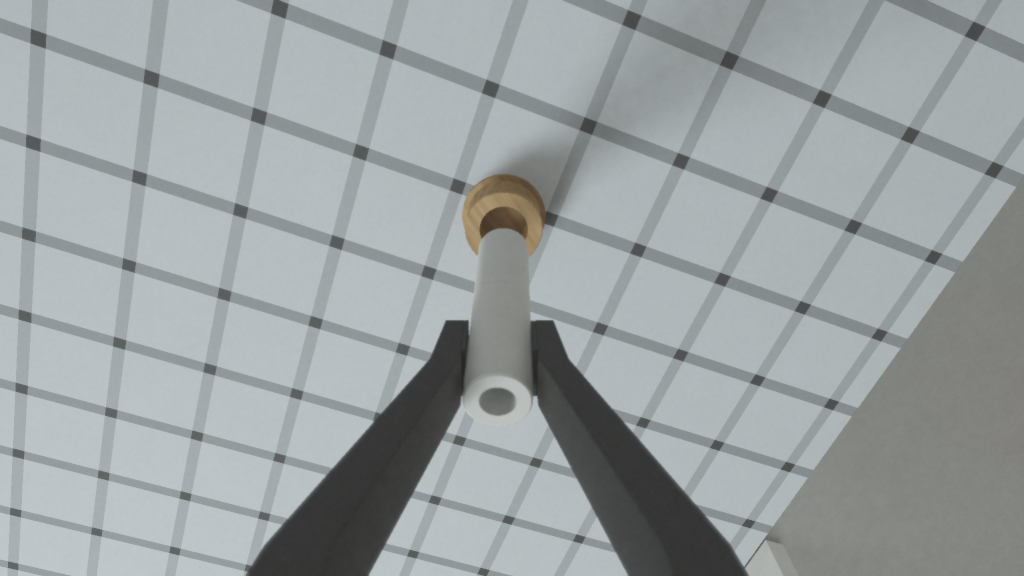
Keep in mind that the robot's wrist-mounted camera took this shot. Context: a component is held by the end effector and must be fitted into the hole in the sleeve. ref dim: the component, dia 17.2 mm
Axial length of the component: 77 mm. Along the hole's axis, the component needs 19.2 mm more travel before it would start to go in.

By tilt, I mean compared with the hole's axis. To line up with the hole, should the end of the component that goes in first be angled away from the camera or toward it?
away
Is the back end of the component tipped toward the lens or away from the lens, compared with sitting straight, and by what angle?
Away from the lens, 7°
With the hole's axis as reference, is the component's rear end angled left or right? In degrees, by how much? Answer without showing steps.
1° left
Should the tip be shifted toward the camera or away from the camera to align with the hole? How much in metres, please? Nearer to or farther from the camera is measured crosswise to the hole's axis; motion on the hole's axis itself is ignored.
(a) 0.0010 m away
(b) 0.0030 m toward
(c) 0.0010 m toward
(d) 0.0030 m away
c
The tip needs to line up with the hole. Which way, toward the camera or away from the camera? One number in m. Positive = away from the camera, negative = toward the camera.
-0.0010
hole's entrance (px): (503, 229)
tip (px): (503, 250)
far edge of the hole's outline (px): (503, 252)
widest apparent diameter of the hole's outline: 48 px
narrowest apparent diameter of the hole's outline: 46 px
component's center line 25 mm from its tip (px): (502, 288)
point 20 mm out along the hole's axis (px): (503, 248)
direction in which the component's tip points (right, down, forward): [0.01, -0.53, 0.85]
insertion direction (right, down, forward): [-0.01, -0.41, 0.91]
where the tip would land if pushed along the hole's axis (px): (503, 232)
